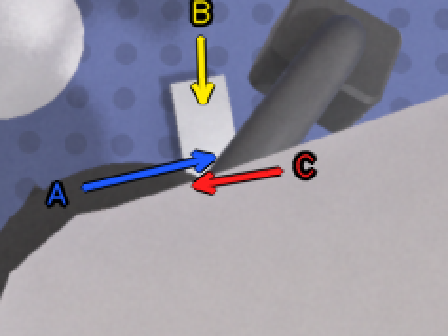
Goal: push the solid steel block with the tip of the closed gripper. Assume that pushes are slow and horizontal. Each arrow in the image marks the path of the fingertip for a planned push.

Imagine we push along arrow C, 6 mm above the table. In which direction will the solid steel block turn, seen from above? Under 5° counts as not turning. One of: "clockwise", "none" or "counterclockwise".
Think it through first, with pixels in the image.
The push goes from (279, 171) to (196, 185).
In the image, it goes mostly left.
The center of mass is at (205, 132).
The push's line passes below the center of mass.
Pushing left, below the center of mass, turns it clockwise.
Answer: clockwise
